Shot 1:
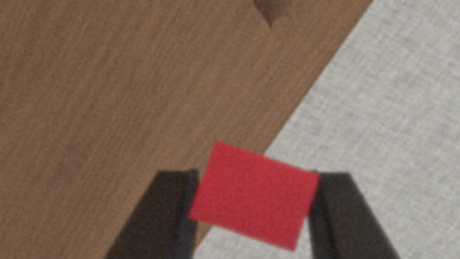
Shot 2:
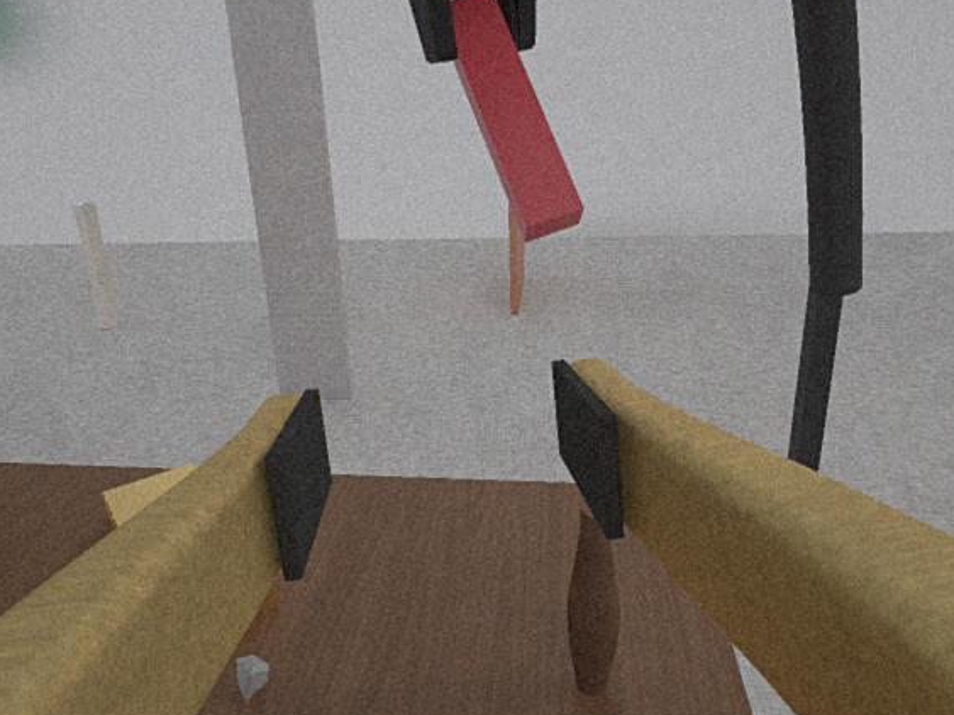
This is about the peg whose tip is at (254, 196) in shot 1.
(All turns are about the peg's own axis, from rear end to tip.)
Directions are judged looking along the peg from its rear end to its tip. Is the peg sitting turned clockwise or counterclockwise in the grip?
clockwise
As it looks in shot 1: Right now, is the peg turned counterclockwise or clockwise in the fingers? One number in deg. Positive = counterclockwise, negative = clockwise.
-17.9
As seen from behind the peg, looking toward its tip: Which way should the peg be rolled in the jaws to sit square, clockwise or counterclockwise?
counterclockwise
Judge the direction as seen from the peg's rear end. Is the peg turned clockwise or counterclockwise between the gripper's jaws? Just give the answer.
clockwise
